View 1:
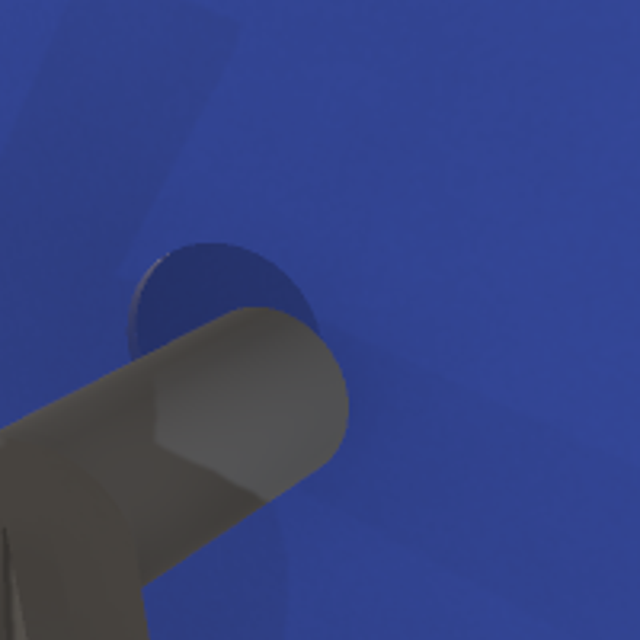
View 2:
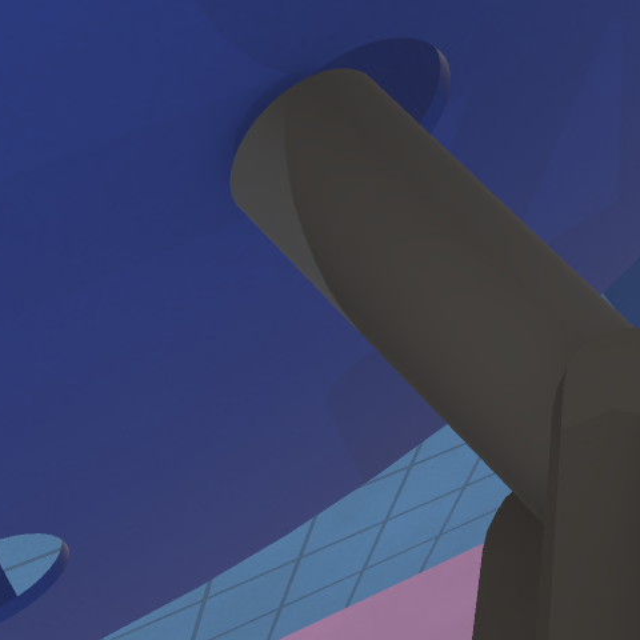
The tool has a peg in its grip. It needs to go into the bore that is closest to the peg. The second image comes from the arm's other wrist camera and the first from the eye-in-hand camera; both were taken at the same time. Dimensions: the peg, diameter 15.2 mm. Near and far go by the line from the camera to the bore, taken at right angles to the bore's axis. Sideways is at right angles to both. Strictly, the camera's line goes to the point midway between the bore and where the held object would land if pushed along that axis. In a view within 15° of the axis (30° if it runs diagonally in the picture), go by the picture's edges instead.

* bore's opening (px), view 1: (221, 347)
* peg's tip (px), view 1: (267, 393)
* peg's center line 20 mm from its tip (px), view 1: (122, 479)
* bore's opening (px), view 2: (359, 124)
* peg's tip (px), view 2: (308, 145)
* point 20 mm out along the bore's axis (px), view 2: (489, 294)
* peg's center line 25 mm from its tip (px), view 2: (509, 345)
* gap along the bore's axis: 1.2 mm
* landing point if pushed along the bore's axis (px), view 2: (300, 136)
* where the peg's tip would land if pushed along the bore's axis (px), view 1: (273, 389)
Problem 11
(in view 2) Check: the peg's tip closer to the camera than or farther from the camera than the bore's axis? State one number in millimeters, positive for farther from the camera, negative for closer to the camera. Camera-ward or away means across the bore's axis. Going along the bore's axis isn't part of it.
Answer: -3.5
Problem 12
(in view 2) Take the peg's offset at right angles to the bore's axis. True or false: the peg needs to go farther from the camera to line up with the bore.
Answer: True
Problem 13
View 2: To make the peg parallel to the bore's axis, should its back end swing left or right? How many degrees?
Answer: left, 8°
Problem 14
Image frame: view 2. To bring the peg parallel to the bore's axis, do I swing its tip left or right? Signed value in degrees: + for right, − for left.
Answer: 8
